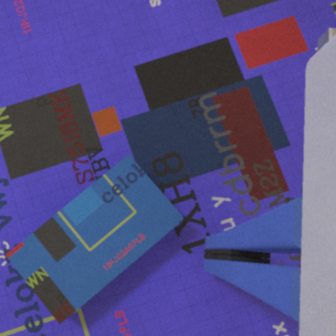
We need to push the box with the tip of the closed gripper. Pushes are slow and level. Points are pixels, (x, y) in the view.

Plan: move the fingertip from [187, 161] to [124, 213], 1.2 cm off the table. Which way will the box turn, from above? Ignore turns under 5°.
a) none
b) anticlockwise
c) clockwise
a
